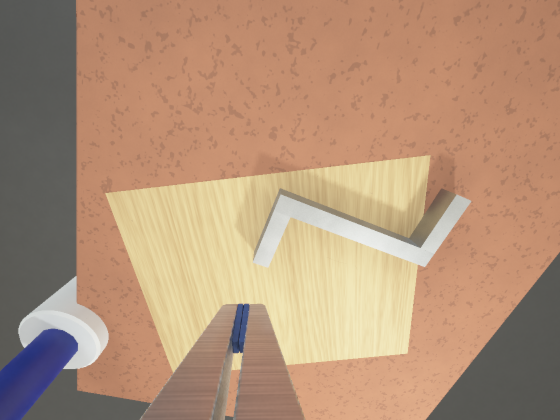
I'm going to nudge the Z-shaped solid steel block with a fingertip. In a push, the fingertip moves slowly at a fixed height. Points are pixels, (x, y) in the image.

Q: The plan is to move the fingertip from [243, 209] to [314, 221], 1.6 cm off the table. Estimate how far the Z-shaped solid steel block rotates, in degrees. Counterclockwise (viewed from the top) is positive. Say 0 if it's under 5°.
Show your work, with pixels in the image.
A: In the image, it goes mostly right.
The center of mass is at [353, 228].
The push's line passes through the center of mass.
Pushing right, through the center of mass, slides it with almost no turn.
Answer: 0
